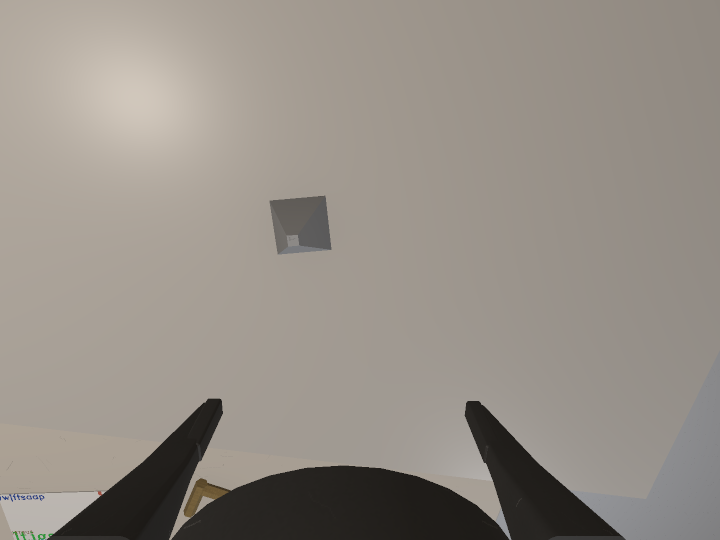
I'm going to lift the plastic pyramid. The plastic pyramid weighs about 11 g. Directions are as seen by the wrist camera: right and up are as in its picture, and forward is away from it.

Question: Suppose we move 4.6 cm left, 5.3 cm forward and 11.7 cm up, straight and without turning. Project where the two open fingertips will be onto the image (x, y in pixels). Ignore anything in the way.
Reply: (168, 148) and (352, 153)

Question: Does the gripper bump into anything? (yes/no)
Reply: yes

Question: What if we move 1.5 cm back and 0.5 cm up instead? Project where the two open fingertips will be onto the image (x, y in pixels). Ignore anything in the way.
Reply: (208, 405) and (475, 407)

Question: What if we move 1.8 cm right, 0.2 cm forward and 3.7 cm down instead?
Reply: (268, 497) and (507, 498)

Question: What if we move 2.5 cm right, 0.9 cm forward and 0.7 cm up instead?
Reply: (289, 380) and (518, 383)

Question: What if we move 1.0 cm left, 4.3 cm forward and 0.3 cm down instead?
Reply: (232, 383) and (423, 385)
